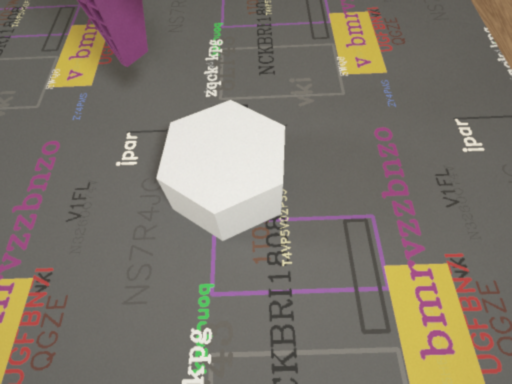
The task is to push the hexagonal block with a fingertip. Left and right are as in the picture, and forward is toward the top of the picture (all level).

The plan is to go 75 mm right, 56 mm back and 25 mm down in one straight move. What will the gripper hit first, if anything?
The hexagonal block
